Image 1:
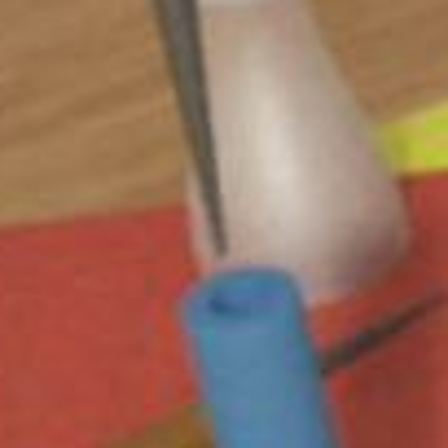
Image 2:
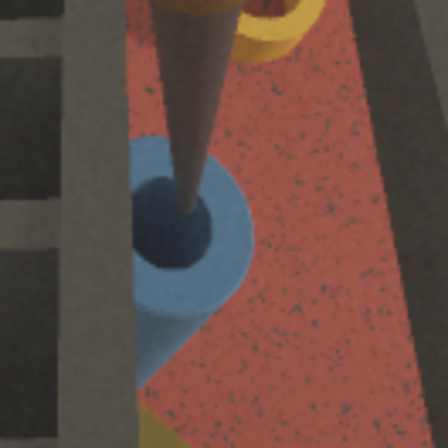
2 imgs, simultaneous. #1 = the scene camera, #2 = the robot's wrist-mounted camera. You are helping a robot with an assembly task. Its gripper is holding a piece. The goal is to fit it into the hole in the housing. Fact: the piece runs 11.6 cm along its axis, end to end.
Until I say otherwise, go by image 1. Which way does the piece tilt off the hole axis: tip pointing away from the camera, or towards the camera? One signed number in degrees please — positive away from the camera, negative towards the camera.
-18
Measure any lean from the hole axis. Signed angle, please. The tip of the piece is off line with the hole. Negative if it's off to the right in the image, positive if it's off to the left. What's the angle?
3°
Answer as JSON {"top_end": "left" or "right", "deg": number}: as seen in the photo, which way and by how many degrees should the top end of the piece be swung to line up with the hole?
{"top_end": "left", "deg": 3}
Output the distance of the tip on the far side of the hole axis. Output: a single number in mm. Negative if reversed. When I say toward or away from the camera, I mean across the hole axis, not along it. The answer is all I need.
+0.9
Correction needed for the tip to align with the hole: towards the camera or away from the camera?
towards
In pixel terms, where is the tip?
(222, 254)
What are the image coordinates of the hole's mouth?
(239, 297)
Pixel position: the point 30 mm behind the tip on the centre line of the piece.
(186, 65)
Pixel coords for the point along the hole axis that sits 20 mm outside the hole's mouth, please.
(212, 188)
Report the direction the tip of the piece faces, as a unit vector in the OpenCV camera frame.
[0.14, 0.97, 0.22]
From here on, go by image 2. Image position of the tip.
(186, 205)
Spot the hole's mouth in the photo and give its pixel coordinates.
(167, 222)
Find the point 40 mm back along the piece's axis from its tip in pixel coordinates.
(194, 30)
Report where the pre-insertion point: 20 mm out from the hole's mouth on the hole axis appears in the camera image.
(235, 144)
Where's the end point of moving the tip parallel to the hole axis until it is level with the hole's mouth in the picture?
(162, 234)
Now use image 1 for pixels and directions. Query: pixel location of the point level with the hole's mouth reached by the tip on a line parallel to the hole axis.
(232, 295)
